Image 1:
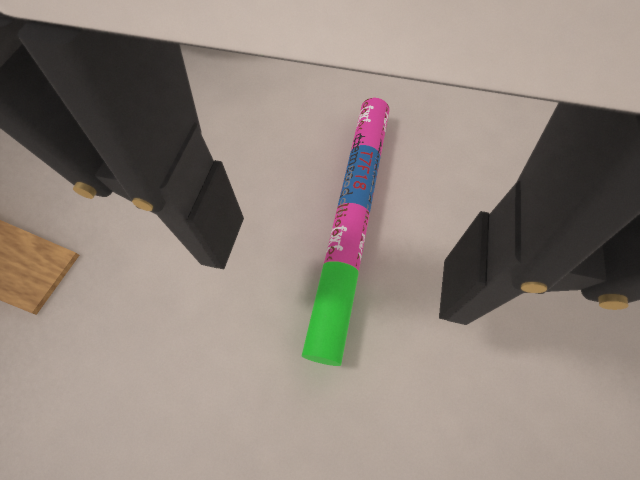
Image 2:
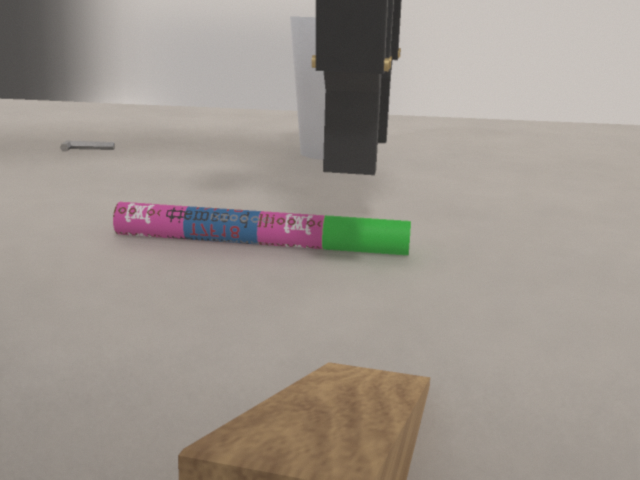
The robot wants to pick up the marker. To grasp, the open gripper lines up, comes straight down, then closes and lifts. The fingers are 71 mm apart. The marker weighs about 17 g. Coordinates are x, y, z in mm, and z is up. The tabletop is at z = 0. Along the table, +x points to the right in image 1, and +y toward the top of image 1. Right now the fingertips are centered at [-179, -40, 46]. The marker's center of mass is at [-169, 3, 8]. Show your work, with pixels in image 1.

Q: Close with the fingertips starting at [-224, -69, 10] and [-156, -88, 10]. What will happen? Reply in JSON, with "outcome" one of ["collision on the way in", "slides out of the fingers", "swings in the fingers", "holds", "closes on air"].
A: Open fingertips: [218, 369] and [399, 425]
Their height above the table: 10 mm
Way in: clear.
Between the pads: nothing. They close 4 mm to the side of it.
Answer: {"outcome": "closes on air"}
